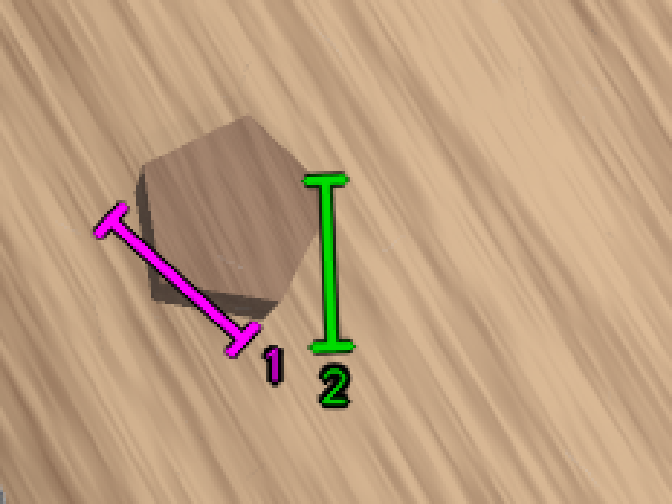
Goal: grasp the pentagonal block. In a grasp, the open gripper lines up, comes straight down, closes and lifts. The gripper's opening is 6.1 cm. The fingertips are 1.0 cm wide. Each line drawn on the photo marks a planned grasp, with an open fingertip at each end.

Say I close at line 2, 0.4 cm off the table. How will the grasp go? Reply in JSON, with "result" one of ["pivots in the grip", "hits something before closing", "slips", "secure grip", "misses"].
{"result": "slips"}
